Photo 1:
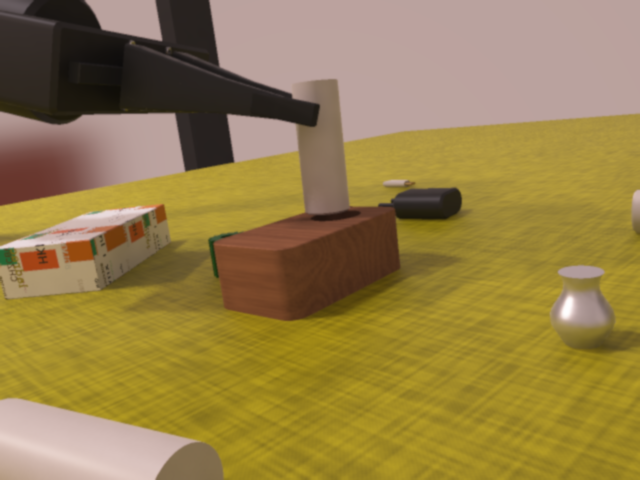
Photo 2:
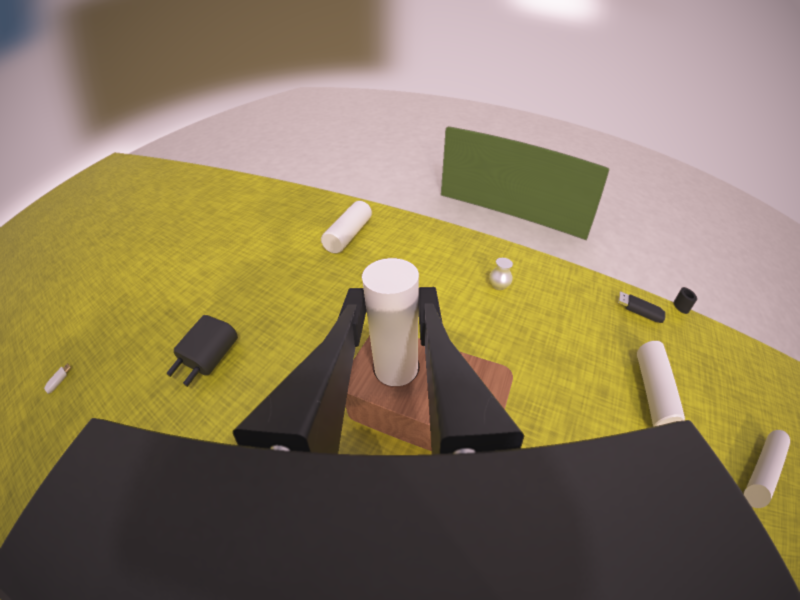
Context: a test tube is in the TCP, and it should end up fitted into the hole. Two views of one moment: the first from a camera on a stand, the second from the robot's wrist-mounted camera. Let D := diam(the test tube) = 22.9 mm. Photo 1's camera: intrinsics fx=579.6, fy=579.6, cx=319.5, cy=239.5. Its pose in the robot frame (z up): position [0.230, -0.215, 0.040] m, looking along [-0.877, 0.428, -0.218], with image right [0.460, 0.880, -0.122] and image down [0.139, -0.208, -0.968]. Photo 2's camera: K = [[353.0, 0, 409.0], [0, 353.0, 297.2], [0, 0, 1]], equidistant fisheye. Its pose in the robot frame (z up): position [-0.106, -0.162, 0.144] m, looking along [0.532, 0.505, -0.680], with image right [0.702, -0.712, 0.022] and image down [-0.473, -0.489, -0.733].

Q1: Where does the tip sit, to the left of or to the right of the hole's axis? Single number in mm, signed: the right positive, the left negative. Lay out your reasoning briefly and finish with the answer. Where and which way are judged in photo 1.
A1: Tip at (327, 211), hole at (335, 215)
Gap along the axis ≈ 2.4 mm
Pushed straight in, it lands at (328, 216)
Its miss has a component of 7.6 px to the left
Scale that way ≈ 1.96 px/mm
Offset = 7.6 / 1.96 = 3.9 mm
Answer: -3.9
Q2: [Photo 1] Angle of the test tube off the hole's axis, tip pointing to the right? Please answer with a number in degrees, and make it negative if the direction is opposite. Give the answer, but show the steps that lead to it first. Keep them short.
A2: Tip at (327, 211)
50 mm back along its center line: (317, 111)
If it were straight, that would be at (315, 112)
The difference has a component of 2.0 px to the right
At about 2.03 px/mm, that's 2.0 / 2.03 = 1.0 mm
Its tail end leans asin(1.0 / 50) = 1° that way, so its tip points to the left
Answer: -1
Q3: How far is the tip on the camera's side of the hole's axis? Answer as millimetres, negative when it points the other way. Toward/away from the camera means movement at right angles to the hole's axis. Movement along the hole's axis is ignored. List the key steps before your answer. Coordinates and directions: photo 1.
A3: Photo 1: tip at (327, 211), hole at (335, 215)
Photo 2: tip at (396, 369), hole at (396, 366)
Let g be the gap along the axis, d the offset away from photo 1's camera, and s the offset to the right in photo 1
s ≈ -3.9 mm
In photo 1 it looks 2.6 mm out along the axis: 0.98 g + 0.18 d = 2.6
In photo 2 it looks 0.1 mm across the axis (right is positive): -0.96 d - 0.27 s = 0.1
Solving: g = 2.5 mm, d = 1.0 mm
Answer: -1.0
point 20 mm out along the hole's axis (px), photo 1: (331, 176)
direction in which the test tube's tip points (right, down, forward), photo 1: [0.10, 0.98, 0.19]
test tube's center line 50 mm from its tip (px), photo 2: (391, 300)
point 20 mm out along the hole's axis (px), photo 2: (395, 342)
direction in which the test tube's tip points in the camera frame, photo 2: [0.01, 0.74, 0.67]
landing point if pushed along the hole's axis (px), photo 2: (396, 372)
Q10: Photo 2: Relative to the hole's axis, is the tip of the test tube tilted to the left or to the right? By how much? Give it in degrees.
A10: right, 2 degrees
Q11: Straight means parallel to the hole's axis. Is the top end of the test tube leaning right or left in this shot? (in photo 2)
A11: Left.
